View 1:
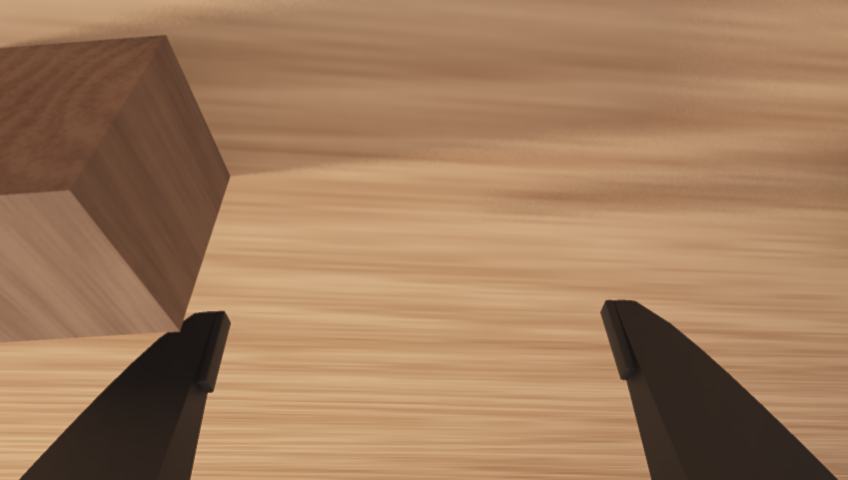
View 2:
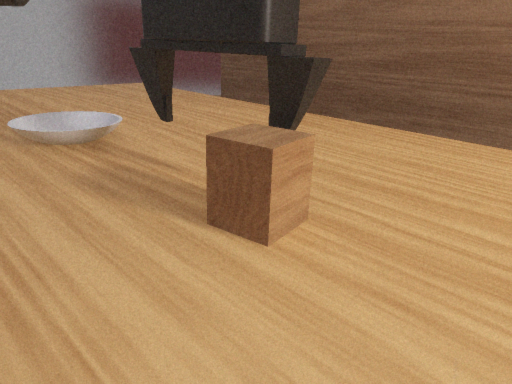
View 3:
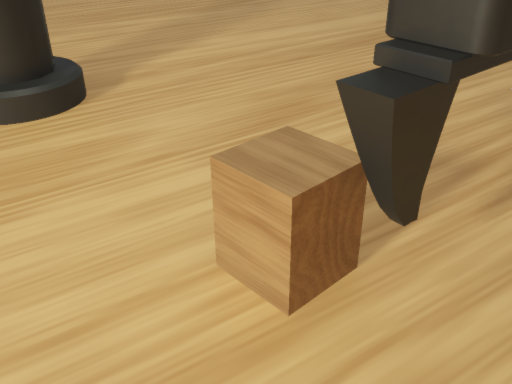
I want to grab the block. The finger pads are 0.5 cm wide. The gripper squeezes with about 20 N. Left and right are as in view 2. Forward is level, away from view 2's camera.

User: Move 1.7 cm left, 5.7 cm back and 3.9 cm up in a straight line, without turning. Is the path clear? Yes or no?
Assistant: No
